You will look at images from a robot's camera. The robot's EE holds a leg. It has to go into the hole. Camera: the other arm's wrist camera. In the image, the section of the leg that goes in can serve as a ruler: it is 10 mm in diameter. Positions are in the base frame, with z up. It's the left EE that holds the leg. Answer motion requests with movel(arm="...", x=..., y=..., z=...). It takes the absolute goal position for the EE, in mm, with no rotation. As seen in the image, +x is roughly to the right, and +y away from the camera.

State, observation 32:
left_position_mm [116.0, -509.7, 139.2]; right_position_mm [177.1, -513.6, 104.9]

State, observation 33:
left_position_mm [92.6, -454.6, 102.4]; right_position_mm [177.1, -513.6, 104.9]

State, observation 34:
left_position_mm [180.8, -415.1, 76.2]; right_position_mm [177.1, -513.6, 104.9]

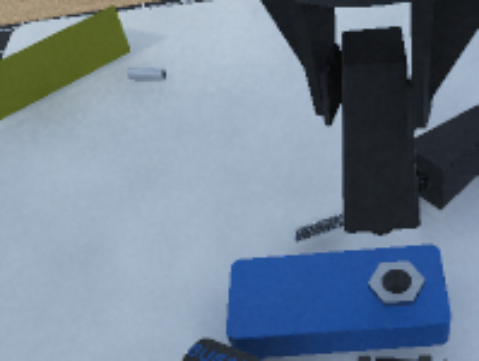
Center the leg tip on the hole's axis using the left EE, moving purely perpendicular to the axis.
movel(arm="left", x=185.5, y=-418.8, z=76.2)
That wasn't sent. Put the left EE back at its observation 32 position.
movel(arm="left", x=116.0, y=-509.7, z=139.2)
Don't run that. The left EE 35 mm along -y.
movel(arm="left", x=180.8, y=-450.1, z=76.2)
